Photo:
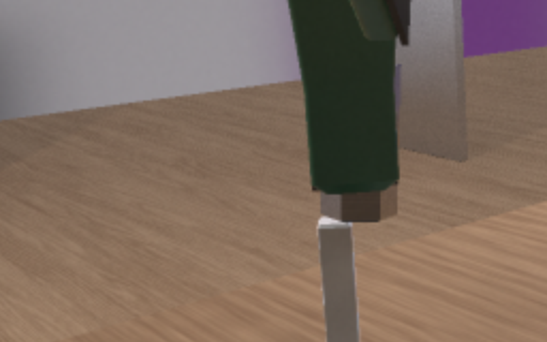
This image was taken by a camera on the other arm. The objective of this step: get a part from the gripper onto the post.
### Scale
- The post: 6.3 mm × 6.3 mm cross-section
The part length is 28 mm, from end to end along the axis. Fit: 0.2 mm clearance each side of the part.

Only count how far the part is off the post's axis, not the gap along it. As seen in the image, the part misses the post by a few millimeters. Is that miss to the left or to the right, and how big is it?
To the right, 4.6 mm
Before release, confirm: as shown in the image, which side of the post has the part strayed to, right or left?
Right
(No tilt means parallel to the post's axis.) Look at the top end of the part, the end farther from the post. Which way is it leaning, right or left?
Right
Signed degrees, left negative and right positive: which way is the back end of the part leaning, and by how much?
+5°
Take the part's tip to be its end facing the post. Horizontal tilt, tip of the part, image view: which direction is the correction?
Right
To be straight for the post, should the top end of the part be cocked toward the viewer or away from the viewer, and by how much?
Toward the viewer, 4°
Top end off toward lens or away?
away
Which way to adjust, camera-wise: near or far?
Far.
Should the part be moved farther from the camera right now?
Yes
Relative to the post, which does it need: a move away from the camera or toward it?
away
